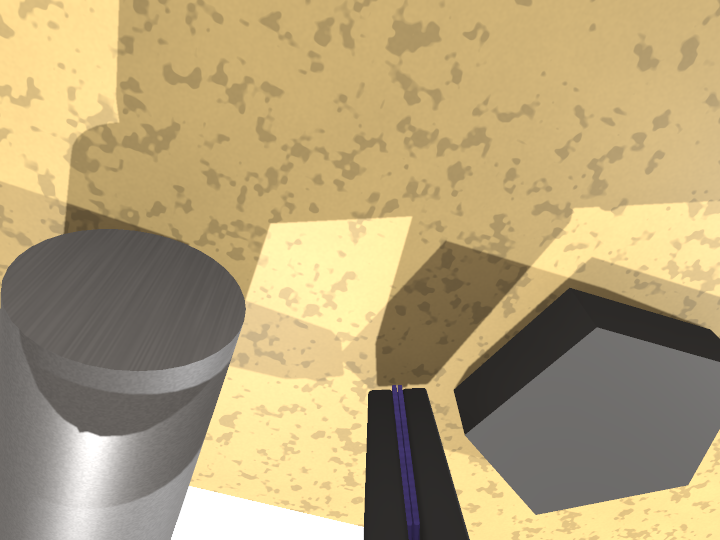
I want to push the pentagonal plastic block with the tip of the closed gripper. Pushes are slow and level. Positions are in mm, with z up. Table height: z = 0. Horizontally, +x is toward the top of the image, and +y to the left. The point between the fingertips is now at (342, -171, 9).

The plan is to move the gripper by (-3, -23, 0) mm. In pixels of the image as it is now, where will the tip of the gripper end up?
(496, 415)

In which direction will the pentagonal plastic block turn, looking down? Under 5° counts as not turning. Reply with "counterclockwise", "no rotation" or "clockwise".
no rotation
